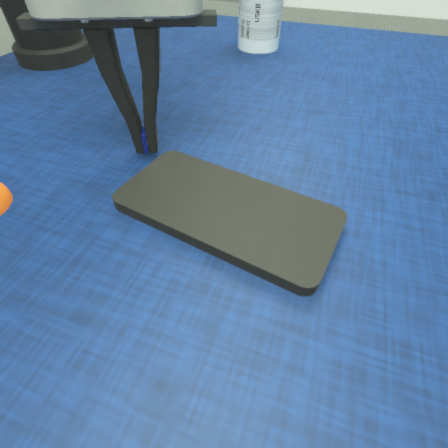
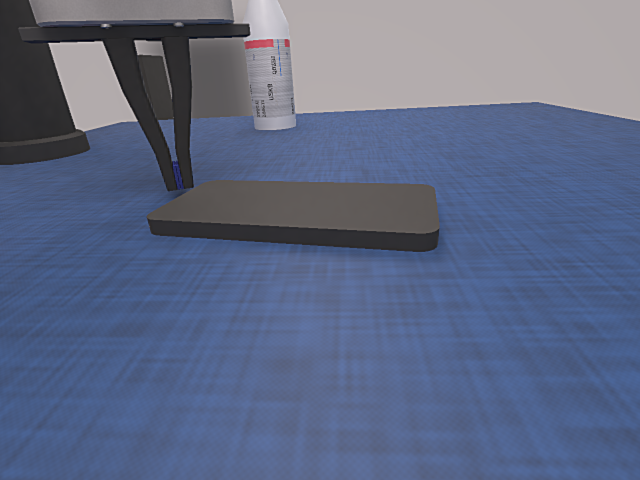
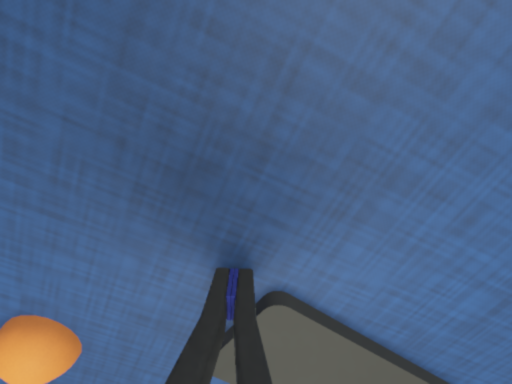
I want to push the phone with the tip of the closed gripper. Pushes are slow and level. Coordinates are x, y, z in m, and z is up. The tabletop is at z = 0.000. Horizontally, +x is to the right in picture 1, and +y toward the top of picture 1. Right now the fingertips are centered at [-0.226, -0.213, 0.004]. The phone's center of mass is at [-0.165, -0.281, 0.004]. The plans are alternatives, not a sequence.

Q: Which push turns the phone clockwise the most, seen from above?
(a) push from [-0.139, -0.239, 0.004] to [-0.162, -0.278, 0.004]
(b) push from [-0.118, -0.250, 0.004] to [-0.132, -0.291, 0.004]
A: (b)

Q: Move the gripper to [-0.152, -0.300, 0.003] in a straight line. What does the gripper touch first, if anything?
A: The phone

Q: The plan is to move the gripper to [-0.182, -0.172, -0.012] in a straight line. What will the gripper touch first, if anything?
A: The table

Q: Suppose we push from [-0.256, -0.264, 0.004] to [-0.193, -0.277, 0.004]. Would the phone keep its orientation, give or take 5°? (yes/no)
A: yes

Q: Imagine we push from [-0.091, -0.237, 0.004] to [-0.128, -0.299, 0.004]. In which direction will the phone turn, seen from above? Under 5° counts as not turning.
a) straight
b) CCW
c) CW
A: c

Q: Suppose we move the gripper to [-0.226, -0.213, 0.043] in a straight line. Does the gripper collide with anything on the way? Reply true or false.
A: false

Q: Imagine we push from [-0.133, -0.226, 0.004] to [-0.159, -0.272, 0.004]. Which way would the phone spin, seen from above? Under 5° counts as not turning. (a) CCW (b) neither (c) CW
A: b

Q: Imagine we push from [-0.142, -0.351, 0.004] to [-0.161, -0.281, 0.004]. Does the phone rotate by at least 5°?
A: Yes

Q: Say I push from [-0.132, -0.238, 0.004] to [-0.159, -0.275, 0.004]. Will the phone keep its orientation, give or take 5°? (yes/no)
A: yes

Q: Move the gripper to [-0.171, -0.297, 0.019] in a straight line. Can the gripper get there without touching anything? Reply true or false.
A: false
